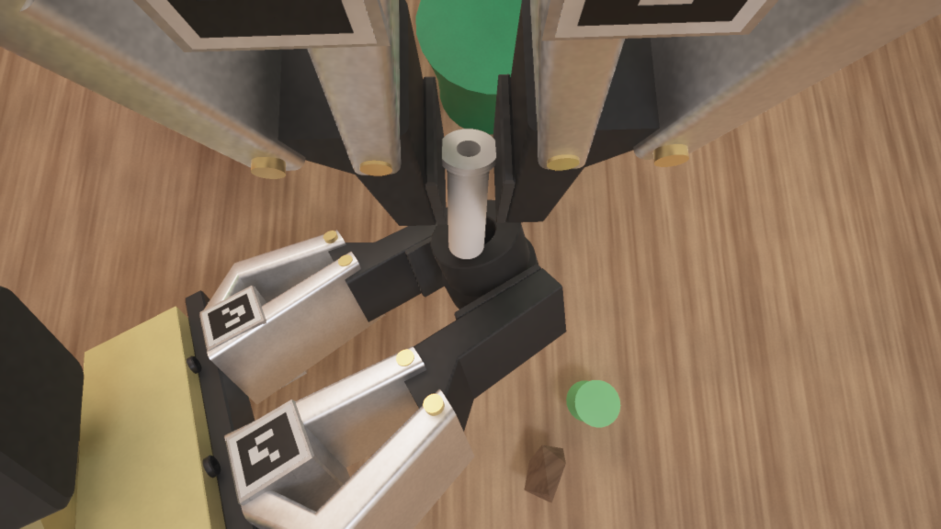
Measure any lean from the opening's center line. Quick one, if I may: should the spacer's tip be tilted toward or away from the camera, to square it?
Toward
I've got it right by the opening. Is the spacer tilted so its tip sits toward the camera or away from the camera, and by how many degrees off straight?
Tip away from the camera, 11°
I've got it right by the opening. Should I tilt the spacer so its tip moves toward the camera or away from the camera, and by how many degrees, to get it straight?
Tip toward the camera, 11°
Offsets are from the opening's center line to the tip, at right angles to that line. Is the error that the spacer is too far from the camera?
No
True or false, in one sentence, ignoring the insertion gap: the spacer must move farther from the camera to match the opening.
True, it must move farther from the camera.
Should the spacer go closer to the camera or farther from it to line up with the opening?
Farther
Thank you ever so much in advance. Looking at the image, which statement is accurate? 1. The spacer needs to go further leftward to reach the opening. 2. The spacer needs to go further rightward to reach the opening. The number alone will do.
2
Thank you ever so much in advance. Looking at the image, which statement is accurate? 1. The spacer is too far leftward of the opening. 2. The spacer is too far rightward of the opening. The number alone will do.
1
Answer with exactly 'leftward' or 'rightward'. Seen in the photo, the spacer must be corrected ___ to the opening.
rightward
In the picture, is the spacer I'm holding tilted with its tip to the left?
Yes
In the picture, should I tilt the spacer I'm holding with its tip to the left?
No
